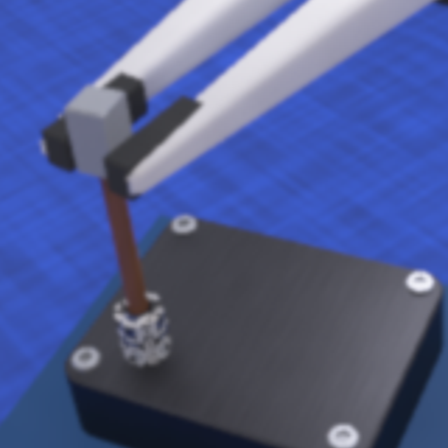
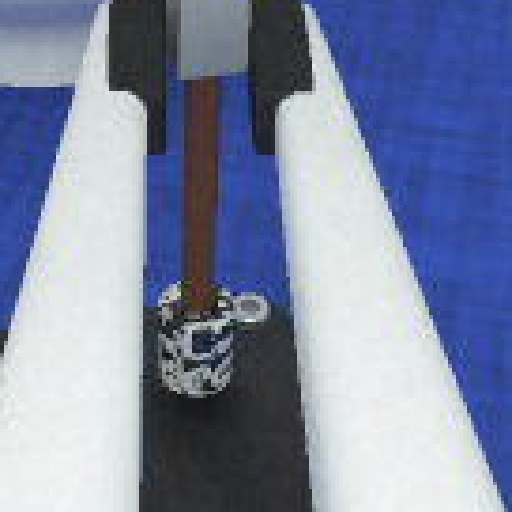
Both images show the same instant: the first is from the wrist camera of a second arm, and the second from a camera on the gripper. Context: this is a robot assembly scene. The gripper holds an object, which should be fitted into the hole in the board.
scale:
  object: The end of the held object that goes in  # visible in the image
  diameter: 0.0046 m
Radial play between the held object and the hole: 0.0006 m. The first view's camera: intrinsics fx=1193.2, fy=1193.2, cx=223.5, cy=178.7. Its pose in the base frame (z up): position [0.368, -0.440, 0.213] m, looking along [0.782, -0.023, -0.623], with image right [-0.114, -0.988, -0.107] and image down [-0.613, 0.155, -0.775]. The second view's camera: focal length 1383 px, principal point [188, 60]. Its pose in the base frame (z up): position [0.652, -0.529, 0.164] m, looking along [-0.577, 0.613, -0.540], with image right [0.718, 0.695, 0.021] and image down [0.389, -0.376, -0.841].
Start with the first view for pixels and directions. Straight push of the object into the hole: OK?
Yes. It's lined up and straight, so guide it straight in.
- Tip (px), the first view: [138, 307]
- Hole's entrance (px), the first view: [138, 308]
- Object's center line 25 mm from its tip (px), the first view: [120, 221]
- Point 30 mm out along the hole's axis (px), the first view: [116, 202]
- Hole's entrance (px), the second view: [196, 303]
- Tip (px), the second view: [196, 302]
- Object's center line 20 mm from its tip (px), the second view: [200, 187]
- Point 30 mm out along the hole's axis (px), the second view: [202, 125]
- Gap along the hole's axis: 0 mm
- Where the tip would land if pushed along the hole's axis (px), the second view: [196, 303]
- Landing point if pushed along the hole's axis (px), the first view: [138, 308]
